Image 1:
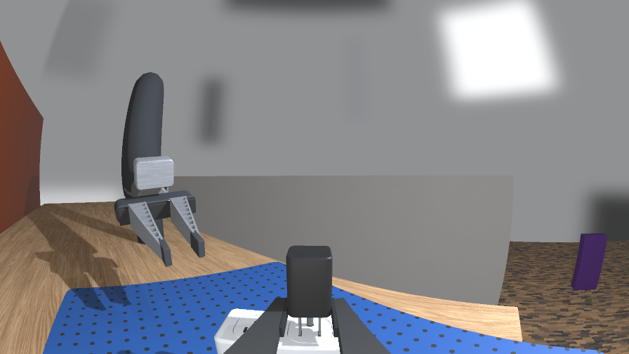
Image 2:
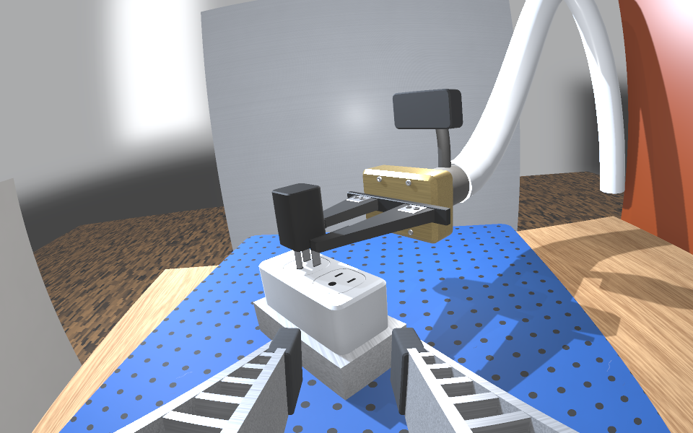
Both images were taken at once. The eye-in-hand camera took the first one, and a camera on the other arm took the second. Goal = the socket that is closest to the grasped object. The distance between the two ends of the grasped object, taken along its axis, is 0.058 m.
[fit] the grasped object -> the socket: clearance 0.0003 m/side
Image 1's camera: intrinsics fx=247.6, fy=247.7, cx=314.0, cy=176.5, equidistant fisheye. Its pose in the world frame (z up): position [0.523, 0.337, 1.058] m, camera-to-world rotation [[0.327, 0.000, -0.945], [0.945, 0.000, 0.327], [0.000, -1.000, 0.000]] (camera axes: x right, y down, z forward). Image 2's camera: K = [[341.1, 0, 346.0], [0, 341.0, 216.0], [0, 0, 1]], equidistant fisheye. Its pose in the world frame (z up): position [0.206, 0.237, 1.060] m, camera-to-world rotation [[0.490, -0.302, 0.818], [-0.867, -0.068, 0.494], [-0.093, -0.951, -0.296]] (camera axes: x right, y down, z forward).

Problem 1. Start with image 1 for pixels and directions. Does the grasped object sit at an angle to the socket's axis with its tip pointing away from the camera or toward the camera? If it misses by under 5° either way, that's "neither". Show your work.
If it were straight, the grasped object would be seen about 55° from end-on
It's seen about 55° from end-on
Its rear end leans 55 - 55 = 0°
Answer: neither
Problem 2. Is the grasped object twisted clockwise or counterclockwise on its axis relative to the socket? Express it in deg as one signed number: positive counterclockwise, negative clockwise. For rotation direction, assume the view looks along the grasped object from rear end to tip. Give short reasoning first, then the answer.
Across its tip, its midline runs from [299, 328] to [320, 329]
Matched to the socket, that would run from [299, 328] to [320, 329]
So it's rolled about 0°
Answer: 0
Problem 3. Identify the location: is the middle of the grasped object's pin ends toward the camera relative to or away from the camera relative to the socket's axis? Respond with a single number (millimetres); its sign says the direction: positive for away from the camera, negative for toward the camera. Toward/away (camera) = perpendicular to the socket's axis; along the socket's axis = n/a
0.0
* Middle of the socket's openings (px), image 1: [310, 329]
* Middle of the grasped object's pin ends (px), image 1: [310, 329]
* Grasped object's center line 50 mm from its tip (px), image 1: [309, 263]
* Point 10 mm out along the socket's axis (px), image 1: [309, 317]
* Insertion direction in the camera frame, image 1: [0.00, 1.00, 0.00]
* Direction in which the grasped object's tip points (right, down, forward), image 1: [0.00, 1.00, 0.00]
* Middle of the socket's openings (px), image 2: [306, 265]
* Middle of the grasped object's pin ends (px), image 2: [306, 264]
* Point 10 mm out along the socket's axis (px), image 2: [304, 252]
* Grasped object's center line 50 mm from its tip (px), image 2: [296, 199]
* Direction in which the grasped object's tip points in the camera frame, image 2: [0.09, 0.95, 0.30]
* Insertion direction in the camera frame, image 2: [0.09, 0.95, 0.30]
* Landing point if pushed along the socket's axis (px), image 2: [306, 265]
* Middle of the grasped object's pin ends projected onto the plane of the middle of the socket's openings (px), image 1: [310, 329]
